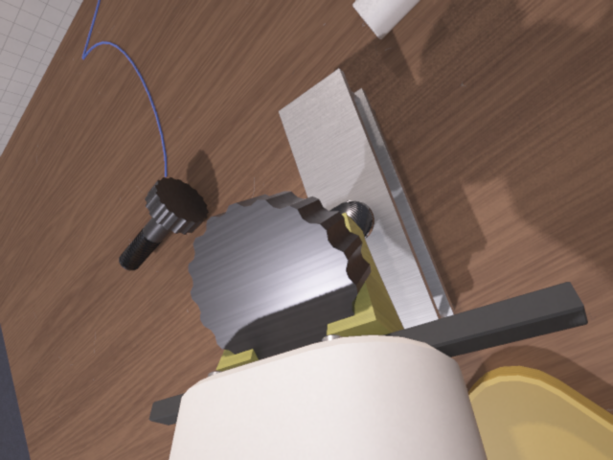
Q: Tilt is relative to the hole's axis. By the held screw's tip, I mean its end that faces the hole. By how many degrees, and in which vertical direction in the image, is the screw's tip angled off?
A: 13° up

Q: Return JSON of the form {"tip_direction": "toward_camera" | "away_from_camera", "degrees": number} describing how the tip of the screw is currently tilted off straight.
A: {"tip_direction": "away_from_camera", "degrees": 12}

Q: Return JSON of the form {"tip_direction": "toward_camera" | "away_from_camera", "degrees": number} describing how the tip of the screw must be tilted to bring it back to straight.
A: {"tip_direction": "toward_camera", "degrees": 12}

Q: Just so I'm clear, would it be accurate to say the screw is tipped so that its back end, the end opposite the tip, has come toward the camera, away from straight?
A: Yes

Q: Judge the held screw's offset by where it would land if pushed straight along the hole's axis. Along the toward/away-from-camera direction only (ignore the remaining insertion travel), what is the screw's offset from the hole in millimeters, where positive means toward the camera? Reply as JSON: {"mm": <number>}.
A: {"mm": 2}

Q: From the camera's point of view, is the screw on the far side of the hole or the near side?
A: The near side
